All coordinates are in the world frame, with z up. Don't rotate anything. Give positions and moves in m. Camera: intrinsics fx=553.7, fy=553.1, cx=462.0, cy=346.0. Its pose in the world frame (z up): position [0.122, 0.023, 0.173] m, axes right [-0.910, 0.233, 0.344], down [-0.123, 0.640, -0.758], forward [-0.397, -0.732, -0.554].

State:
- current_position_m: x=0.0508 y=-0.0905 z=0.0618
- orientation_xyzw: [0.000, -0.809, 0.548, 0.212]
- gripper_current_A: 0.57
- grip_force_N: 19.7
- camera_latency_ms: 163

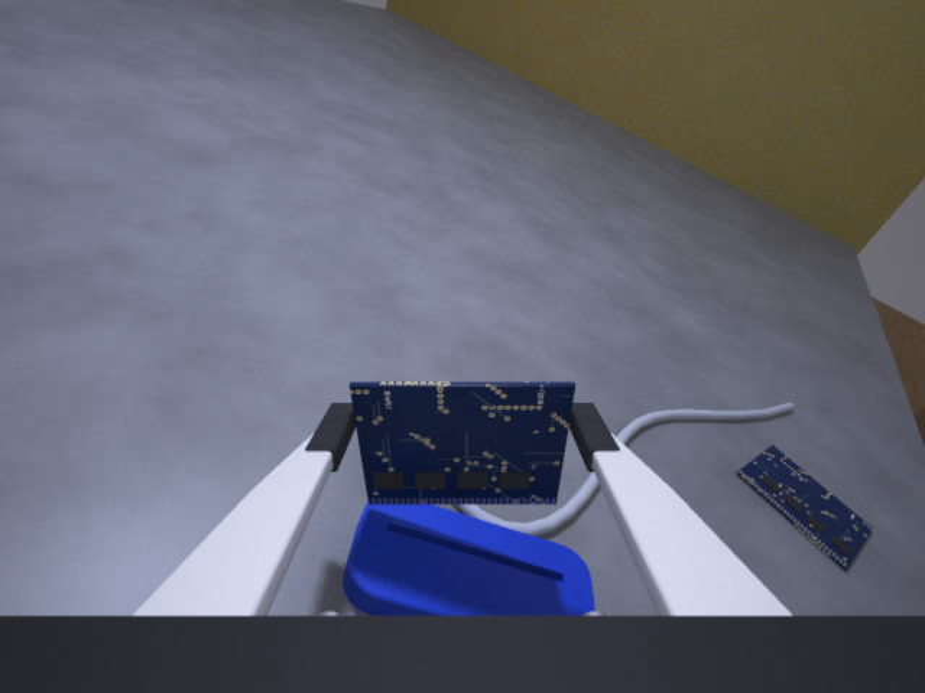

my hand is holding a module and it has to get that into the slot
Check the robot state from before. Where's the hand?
x=0.0508 y=-0.0905 z=0.0618
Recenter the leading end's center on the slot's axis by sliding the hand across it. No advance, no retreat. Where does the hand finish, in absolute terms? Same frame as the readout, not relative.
x=0.0424 y=-0.0797 z=0.0618
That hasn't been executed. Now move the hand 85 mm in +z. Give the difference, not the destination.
x=0.0000 y=0.0000 z=0.0850
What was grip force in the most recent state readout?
19.7 N
